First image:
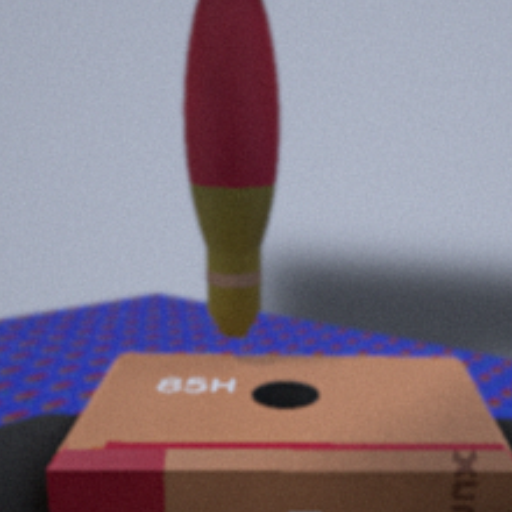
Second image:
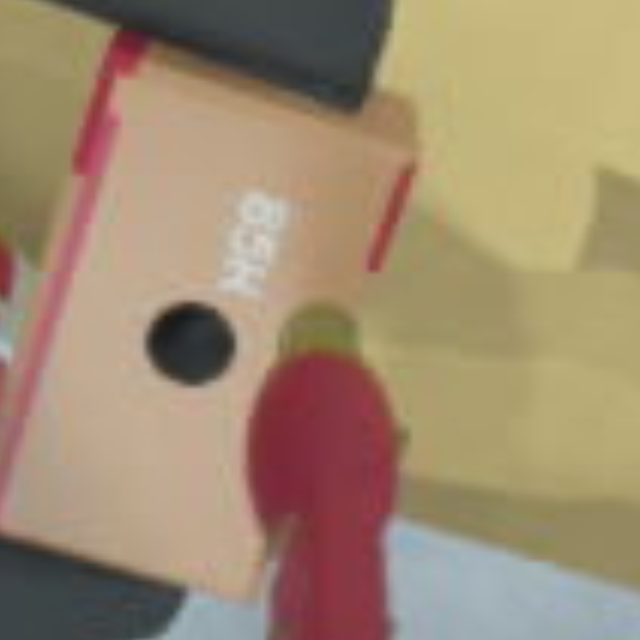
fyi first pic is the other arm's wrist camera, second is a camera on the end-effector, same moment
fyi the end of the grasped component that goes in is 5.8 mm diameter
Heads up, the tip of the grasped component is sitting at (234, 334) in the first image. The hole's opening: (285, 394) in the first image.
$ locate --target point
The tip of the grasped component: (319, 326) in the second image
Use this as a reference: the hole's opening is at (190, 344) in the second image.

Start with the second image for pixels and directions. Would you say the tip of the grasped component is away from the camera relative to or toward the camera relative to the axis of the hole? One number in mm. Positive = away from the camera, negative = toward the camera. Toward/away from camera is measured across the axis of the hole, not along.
-4.1

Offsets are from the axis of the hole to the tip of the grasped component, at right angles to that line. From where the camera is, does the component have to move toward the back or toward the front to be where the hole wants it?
back

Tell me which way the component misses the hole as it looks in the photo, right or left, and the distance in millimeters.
Right, 9.3 millimeters

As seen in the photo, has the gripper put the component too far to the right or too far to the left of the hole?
It has put it too far to the right.
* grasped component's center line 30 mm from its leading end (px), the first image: (231, 46)
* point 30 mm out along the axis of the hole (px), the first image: (291, 84)
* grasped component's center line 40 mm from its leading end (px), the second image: (325, 580)
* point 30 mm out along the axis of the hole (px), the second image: (150, 520)
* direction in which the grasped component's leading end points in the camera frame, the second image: [-0.08, -0.37, 0.93]
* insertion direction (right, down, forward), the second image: [-0.05, -0.37, 0.93]
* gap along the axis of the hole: 3.2 mm
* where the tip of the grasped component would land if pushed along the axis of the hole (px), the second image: (320, 311)
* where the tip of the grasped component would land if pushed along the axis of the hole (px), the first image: (234, 361)
